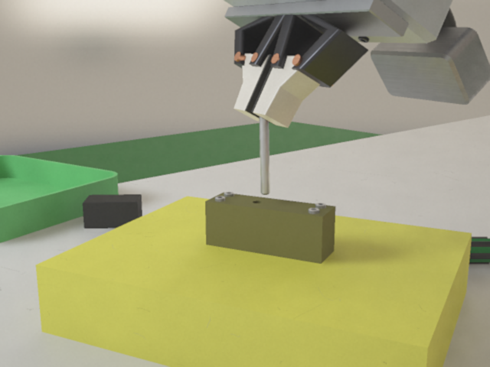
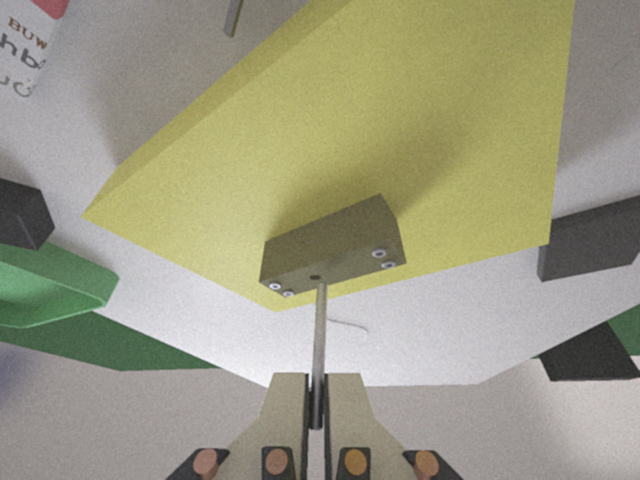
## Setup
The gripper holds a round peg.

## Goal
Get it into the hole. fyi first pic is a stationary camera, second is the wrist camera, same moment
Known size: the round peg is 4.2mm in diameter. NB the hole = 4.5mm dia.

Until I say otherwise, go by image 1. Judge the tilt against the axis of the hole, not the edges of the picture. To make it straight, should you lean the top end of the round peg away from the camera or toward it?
toward
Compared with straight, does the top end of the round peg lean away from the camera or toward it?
away
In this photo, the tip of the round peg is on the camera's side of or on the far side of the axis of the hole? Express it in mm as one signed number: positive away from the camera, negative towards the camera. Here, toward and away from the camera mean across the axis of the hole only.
-1.1
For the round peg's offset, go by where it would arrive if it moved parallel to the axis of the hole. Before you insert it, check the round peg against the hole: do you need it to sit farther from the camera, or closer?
Farther
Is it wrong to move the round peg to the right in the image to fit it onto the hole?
Yes
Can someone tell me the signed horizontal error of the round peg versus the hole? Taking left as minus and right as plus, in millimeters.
+3.7 mm
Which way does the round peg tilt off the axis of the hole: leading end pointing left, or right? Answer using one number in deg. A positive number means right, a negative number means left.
+1
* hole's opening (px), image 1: (257, 202)
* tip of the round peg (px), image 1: (265, 194)
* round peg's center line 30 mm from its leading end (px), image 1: (264, 128)
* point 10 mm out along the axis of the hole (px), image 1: (257, 180)
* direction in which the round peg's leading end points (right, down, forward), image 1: [0.03, 0.98, 0.20]
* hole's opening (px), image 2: (315, 277)
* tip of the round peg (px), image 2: (322, 283)
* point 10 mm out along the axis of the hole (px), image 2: (314, 301)
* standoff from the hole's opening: 4.1 mm
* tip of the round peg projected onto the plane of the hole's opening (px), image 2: (322, 274)
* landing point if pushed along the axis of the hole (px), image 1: (265, 202)
